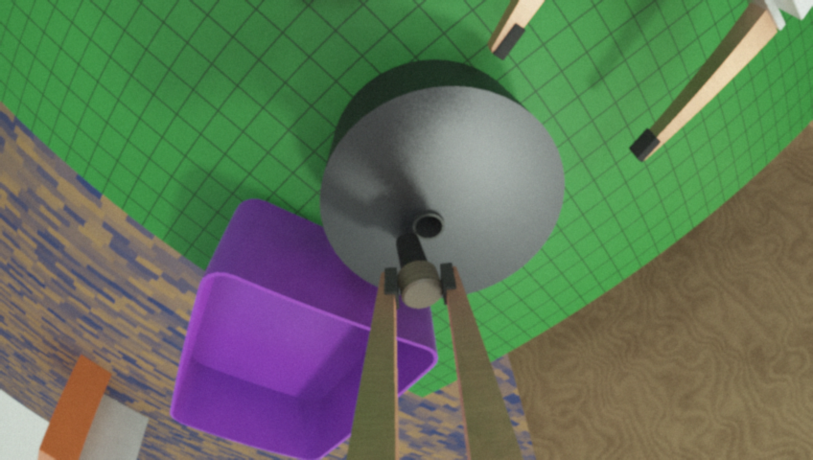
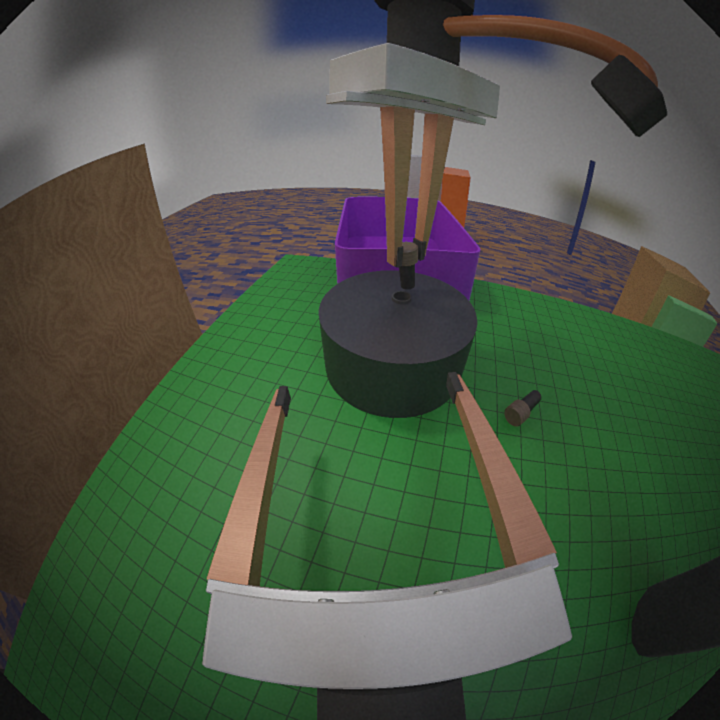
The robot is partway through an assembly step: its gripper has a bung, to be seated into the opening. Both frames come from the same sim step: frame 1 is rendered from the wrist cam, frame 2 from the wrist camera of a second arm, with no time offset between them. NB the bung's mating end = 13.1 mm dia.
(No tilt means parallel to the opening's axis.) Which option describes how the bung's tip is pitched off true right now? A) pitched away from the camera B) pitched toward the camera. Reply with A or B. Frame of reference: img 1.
B
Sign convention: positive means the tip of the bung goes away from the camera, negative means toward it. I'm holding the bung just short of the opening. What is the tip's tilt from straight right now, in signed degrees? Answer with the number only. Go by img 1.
-3
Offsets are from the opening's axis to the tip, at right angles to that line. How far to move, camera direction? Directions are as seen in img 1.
4.6 mm toward the camera.
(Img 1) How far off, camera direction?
4.6 mm too far from the camera.
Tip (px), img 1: (407, 242)
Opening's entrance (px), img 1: (428, 227)
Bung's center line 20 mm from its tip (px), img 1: (415, 269)
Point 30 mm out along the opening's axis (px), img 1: (436, 267)
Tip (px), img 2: (407, 285)
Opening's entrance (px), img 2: (401, 296)
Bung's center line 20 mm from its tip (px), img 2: (406, 264)
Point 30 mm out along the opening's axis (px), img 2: (404, 262)
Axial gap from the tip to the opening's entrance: 3.4 mm
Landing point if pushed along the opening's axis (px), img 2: (407, 289)
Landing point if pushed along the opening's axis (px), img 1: (407, 238)
